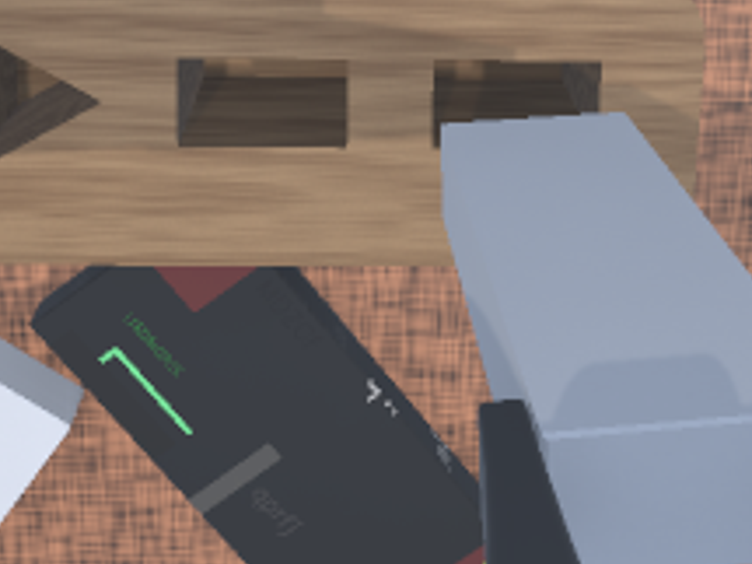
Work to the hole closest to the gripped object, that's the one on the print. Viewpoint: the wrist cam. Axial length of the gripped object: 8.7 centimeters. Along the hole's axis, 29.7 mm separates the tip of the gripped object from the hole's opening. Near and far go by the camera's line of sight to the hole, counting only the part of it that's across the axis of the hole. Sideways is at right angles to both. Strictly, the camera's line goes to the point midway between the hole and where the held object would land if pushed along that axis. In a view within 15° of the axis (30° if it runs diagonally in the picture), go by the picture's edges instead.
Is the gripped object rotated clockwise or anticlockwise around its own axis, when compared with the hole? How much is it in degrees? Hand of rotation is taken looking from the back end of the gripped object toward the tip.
anticlockwise, 3°
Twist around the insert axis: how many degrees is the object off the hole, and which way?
3°, counterclockwise
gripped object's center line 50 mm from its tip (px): (606, 312)
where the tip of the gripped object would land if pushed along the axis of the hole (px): (511, 103)
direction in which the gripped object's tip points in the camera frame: [-0.09, -0.19, 0.98]
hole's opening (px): (516, 105)
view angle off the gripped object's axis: 23°
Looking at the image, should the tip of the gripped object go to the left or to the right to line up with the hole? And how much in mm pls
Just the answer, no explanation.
right, 0.8 mm
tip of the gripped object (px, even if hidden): (533, 164)
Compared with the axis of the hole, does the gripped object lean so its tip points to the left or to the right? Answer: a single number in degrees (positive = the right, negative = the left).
-3
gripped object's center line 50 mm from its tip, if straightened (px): (588, 317)
